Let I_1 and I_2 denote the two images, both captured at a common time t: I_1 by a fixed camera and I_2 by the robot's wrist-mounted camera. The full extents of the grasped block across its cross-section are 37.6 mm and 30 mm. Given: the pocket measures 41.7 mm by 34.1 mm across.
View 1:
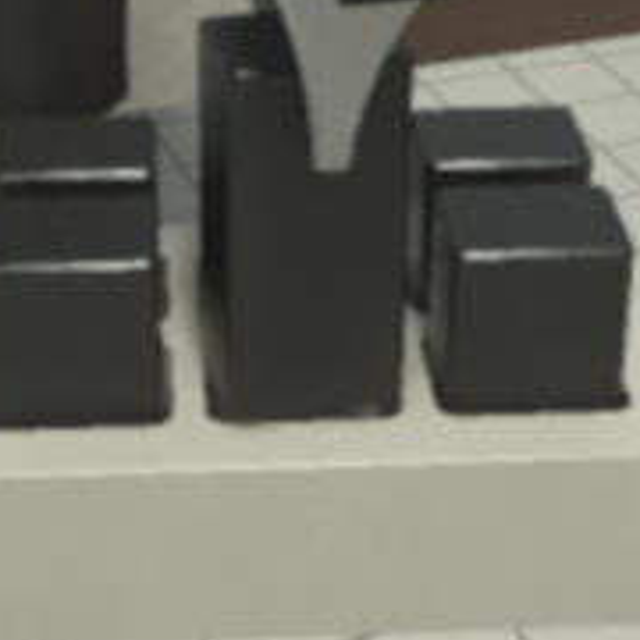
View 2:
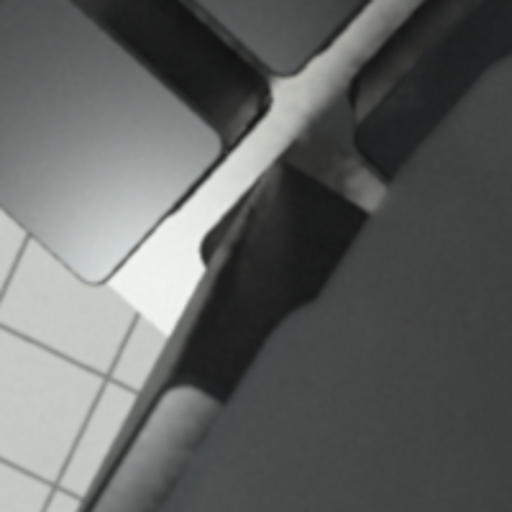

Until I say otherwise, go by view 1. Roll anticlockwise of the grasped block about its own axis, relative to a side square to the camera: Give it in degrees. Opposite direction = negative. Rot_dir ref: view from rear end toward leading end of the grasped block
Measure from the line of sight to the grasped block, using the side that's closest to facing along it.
16
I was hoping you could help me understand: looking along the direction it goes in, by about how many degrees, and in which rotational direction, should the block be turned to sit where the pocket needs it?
11° clockwise
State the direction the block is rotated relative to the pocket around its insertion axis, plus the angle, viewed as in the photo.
counterclockwise, 11°
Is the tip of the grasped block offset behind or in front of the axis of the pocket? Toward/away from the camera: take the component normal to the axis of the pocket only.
In front
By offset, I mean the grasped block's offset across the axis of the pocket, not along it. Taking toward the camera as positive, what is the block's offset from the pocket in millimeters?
2.5 mm
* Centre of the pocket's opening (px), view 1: (300, 377)
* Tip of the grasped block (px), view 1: (300, 376)
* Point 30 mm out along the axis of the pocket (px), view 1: (301, 254)
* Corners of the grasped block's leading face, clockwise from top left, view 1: (202, 353), (362, 331), (402, 400), (233, 425)
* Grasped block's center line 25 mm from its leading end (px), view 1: (301, 273)
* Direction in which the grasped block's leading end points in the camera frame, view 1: [0.00, 0.91, 0.40]
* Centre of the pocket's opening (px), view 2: (332, 263)
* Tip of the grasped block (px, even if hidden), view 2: (322, 276)
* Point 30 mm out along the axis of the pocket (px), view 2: (322, 337)
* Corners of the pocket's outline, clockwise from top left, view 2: (311, 119), (480, 273), (353, 402), (187, 252)
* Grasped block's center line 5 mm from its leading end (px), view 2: (320, 287)
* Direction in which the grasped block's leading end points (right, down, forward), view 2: [0.05, -0.11, 0.99]
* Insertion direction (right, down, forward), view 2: [0.05, -0.11, 0.99]
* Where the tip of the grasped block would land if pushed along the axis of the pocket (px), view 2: (323, 272)
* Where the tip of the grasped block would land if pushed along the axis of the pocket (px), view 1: (300, 384)
